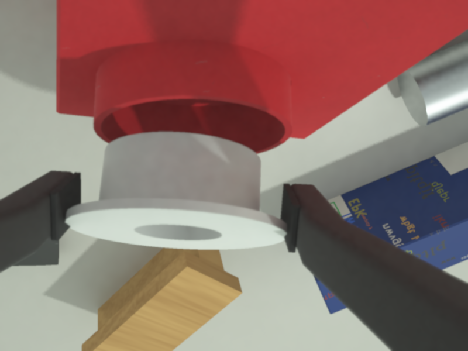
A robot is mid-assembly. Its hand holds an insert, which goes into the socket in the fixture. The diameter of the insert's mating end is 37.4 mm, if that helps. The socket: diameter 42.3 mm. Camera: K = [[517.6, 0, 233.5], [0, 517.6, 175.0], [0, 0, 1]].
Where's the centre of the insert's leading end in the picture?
(183,160)
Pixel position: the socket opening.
(194,133)
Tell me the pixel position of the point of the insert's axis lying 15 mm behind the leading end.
(179,221)
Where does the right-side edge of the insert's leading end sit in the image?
(260,165)
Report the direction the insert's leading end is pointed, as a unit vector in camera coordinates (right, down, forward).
[0.04, -0.96, 0.28]
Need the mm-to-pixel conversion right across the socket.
4.3
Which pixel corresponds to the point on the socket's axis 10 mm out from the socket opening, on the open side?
(193,175)
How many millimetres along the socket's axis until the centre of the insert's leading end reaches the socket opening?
4.7 mm
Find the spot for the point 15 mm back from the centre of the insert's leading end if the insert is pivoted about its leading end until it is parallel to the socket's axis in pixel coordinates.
(182,221)
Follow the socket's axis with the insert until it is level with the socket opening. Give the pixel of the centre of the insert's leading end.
(184,141)
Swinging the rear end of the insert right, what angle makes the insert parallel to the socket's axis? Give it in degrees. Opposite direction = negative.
3.0
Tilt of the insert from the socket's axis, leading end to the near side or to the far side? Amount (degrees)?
far side, 2.1°
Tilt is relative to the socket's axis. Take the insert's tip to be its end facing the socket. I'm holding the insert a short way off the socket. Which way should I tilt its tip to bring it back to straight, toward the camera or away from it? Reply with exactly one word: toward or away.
toward
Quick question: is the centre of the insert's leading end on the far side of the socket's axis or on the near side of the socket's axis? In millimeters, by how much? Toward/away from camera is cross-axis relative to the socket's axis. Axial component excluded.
far side, 6.1 mm
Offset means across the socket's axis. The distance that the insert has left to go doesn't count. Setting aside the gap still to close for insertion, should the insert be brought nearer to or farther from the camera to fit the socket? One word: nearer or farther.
nearer
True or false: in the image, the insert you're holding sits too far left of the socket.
True
